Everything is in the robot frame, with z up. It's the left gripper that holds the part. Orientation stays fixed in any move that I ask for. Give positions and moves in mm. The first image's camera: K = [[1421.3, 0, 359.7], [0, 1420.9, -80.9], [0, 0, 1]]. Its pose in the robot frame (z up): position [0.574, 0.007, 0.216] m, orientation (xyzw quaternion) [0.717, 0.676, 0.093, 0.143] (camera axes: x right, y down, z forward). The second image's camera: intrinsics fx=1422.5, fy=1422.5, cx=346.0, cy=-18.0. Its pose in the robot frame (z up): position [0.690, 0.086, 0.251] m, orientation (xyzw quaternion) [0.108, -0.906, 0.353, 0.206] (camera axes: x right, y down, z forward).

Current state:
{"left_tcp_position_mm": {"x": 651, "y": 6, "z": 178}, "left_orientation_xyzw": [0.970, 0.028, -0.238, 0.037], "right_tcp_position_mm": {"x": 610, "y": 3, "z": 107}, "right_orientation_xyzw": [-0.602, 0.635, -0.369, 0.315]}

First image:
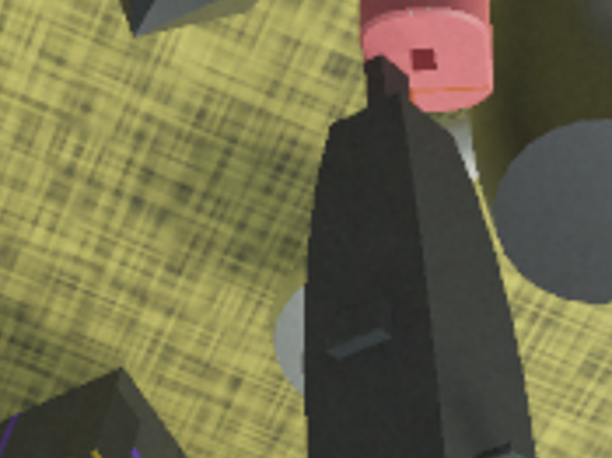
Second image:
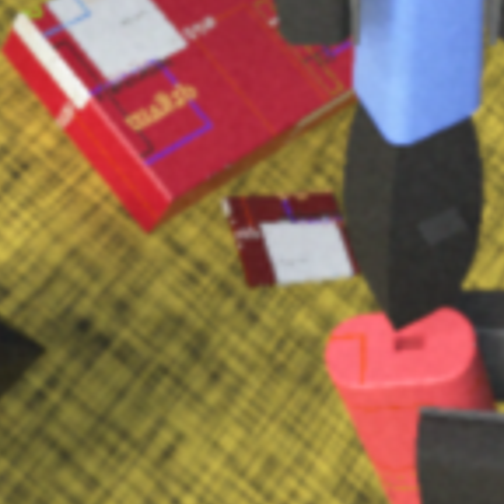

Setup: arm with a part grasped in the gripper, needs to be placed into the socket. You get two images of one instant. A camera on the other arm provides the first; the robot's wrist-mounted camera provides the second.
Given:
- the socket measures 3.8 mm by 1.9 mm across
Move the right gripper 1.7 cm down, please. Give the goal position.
{"x": 610, "y": 3, "z": 90}

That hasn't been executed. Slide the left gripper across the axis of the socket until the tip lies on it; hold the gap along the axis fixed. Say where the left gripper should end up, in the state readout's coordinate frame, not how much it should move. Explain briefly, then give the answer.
Now at {"x": 651, "y": 6, "z": 178}
Move by {"x": 0, "y": 3, "z": 0}
x: 651 + 0 = 651
y: 6 + 3 = 9
z: 178 + 0 = 178
=> {"x": 651, "y": 9, "z": 178}
